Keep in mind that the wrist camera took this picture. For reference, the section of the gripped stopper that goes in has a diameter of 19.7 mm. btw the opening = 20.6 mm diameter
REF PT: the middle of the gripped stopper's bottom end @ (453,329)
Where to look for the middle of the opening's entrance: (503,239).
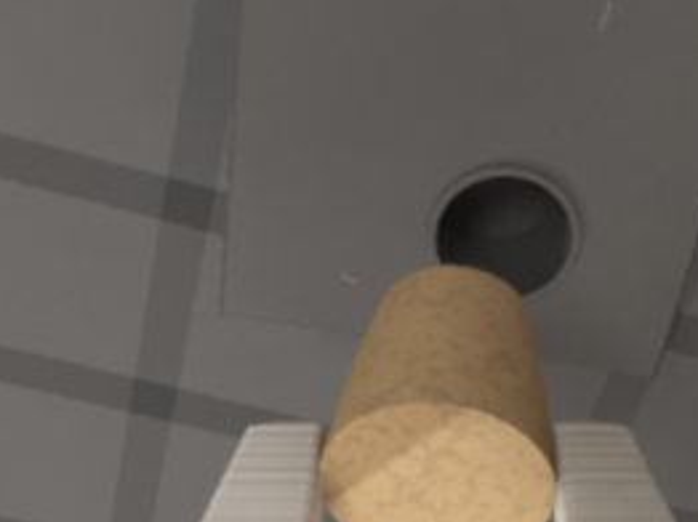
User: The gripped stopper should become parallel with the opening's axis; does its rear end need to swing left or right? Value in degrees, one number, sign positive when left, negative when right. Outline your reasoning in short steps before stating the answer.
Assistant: Leading end at (453,329)
20 mm back along its center line: (438,471)
If it were straight, that would be at (452,448)
The difference has a component of 16.2 px left
At about 11.29 px/mm, that's 16.2 / 11.29 = 1.4 mm
Its rear end leans asin(1.4 / 20) = 4° that way, so its leading end points right
Answer: -4
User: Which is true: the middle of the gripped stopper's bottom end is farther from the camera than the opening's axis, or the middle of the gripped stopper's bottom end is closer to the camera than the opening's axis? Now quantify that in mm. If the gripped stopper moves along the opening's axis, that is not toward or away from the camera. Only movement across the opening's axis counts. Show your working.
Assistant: Leading end at (453,329), opening at (503,239)
Gap along the axis ≈ 40.6 mm
Pushed straight in, it lands at (455,182)
Its miss has a component of 59.7 px closer to the camera
Scale that way ≈ 6.2 px/mm
Offset = 59.7 / 6.2 = 9.6 mm
Answer: 9.6 mm closer
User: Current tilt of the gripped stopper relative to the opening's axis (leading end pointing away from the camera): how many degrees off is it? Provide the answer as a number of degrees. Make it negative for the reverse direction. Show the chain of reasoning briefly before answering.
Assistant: Leading end at (453,329)
20 mm back along its center line: (438,471)
If it were straight, that would be at (452,448)
The difference has a component of 24.3 px farther from the camera
At about 8.96 px/mm, that's 24.3 / 8.96 = 2.7 mm
Its rear end leans asin(2.7 / 20) = 8° that way, so its leading end points closer to the camera
Answer: -8
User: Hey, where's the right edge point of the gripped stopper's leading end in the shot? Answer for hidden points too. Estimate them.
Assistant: (532,329)
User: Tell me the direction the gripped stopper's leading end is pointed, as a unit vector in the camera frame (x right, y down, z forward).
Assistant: [0.08, -0.57, 0.81]
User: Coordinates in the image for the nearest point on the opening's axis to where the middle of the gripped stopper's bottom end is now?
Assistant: (518,400)
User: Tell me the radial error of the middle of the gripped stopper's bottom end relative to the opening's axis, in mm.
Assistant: 11.7
